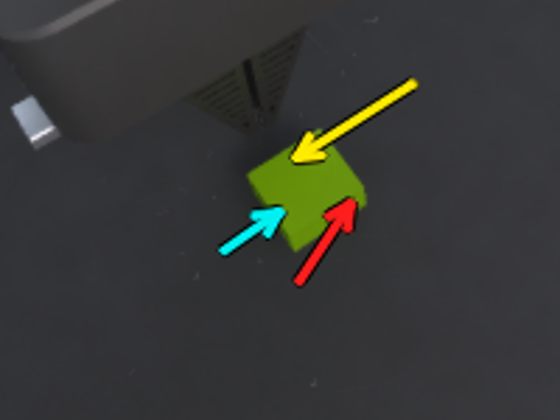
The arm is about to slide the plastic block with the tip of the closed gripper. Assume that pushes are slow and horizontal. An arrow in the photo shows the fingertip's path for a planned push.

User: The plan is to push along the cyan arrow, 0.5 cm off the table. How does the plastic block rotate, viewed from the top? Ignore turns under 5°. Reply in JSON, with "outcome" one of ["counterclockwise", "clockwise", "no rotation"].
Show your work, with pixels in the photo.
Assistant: The push goes from [223, 250] to [279, 212].
In the photo, it goes mostly right.
The center of mass is at [307, 189].
The push's line passes through the center of mass.
Pushing right, through the center of mass, slides it with almost no turn.
Answer: {"outcome": "no rotation"}
